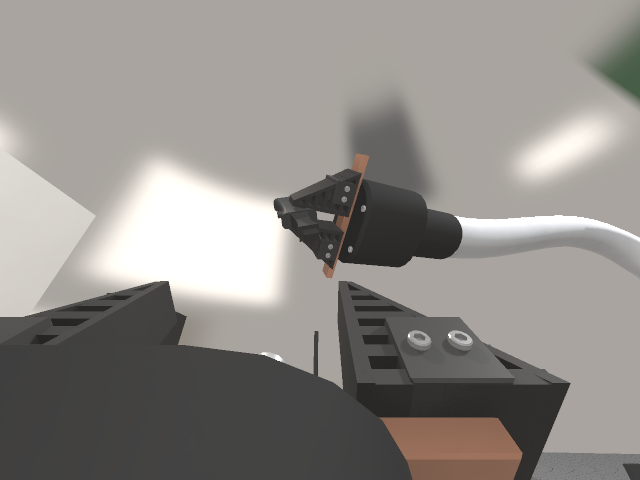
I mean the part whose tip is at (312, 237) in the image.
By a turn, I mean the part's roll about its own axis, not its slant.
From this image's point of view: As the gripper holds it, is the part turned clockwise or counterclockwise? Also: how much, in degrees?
18.0 degrees counterclockwise
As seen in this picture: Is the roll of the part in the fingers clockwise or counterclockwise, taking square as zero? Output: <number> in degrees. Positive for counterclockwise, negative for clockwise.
18.0
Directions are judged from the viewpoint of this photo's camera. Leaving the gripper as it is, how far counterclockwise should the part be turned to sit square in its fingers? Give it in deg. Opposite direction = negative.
-18.0
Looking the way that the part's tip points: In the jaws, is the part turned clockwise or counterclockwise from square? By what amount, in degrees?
18.0 degrees clockwise
